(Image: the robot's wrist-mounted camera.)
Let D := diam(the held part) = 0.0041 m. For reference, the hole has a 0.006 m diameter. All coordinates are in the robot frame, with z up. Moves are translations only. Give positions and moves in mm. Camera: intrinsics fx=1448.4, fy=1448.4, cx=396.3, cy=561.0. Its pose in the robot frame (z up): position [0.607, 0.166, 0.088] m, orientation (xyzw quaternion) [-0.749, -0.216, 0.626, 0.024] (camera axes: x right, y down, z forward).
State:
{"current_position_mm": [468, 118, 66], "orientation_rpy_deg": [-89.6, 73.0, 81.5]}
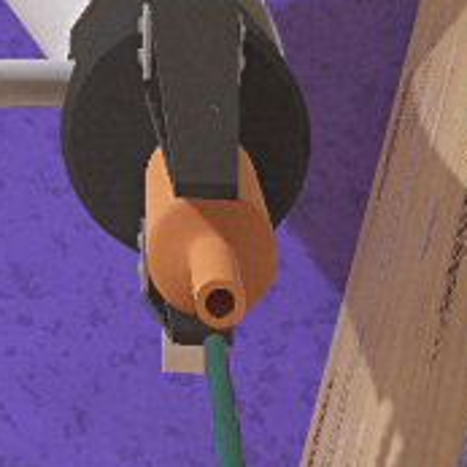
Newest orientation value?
[-89.6, 73.0, 81.5]
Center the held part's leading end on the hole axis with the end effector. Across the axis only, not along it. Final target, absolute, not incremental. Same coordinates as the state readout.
[468, 121, 65]
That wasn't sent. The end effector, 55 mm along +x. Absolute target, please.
[523, 118, 66]
